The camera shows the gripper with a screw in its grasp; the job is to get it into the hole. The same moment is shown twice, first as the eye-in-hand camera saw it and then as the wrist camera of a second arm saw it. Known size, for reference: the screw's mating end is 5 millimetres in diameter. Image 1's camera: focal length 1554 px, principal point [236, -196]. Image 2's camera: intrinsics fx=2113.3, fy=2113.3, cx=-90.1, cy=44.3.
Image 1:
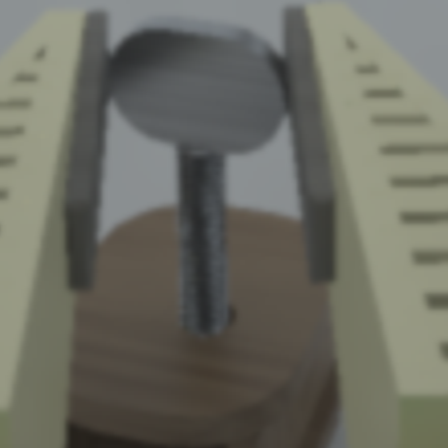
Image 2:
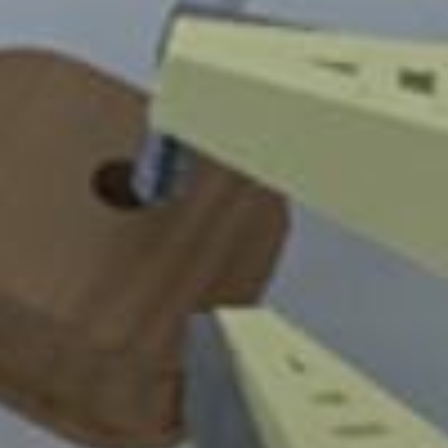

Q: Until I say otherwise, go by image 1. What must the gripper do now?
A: Swing the screw's top 3° further from the camera, pivoting on its tip. Move the screw 3.0 mm further from the camera. Then push it straight in.
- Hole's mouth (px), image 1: [207, 315]
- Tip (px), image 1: [204, 321]
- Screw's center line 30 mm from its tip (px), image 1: [198, 64]
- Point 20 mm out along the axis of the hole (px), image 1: [201, 145]
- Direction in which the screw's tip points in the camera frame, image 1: [0.01, 0.94, 0.34]
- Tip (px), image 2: [156, 183]
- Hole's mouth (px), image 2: [123, 184]
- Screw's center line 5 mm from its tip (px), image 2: [167, 150]
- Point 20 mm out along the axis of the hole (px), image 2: [153, 45]
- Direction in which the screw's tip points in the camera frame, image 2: [-0.11, 0.65, 0.75]
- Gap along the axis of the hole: 1.4 mm
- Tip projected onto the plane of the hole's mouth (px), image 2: [154, 192]
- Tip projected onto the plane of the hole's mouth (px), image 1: [204, 333]
